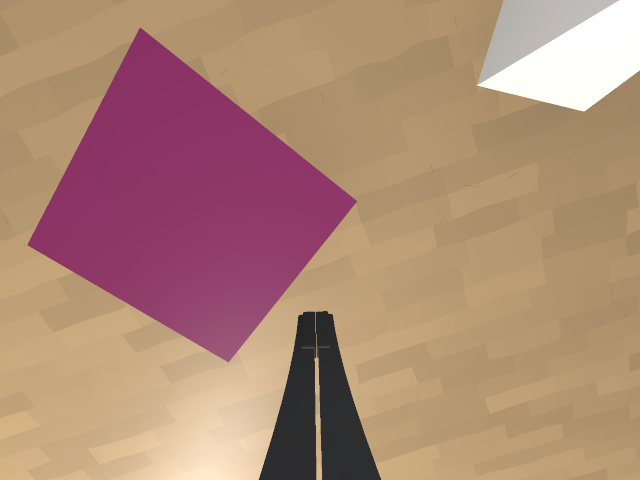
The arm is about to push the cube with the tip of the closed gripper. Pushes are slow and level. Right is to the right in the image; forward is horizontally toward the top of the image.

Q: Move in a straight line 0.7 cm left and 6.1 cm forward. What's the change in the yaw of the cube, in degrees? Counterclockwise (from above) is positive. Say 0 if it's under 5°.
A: 28

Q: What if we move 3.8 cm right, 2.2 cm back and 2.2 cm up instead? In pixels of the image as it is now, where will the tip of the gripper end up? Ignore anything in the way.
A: [410, 393]

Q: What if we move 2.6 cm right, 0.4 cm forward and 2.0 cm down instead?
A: [364, 289]

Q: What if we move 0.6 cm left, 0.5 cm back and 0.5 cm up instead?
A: [303, 333]

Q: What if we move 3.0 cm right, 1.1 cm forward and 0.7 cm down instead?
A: [377, 287]
